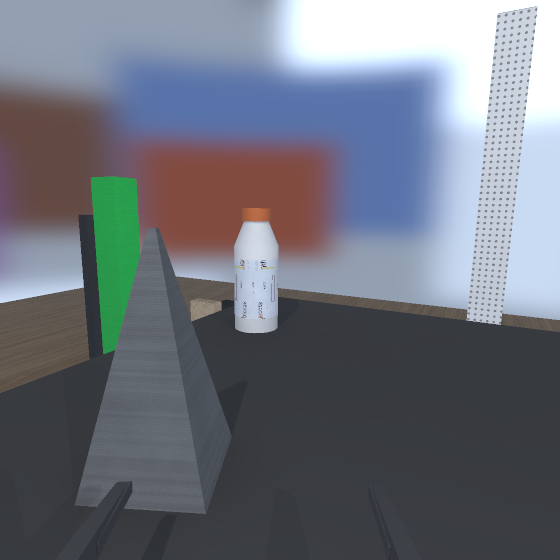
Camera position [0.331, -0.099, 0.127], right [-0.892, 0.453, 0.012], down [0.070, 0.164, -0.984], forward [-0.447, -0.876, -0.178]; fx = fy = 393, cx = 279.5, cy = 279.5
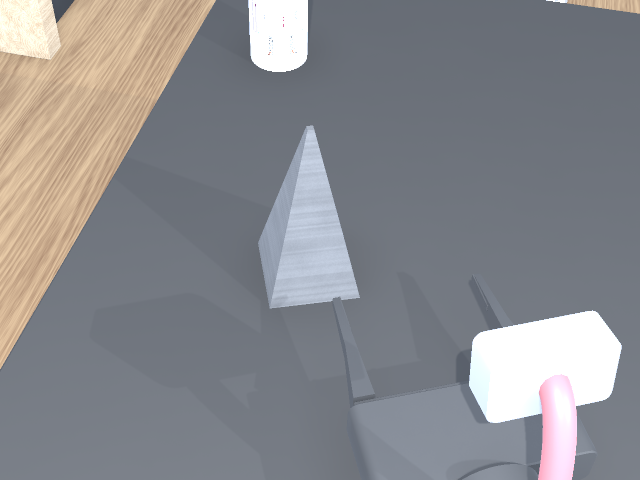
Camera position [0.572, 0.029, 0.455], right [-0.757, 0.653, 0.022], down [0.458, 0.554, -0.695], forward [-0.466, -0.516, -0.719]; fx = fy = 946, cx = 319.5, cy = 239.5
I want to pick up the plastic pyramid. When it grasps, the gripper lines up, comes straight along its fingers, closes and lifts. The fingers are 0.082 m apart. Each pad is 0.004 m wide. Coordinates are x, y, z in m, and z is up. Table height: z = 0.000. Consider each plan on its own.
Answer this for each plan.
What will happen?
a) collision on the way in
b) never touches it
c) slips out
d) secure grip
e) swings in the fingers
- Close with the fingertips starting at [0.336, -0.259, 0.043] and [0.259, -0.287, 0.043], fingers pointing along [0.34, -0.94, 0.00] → c
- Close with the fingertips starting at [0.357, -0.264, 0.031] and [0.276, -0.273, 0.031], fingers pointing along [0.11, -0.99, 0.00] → c
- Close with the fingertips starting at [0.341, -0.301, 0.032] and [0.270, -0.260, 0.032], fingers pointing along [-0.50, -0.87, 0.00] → d
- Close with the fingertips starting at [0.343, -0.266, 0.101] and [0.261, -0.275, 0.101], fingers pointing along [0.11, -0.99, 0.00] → b
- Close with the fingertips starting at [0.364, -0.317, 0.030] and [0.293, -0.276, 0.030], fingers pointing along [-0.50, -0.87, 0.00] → a
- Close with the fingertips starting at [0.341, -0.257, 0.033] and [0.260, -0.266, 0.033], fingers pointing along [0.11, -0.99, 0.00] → c
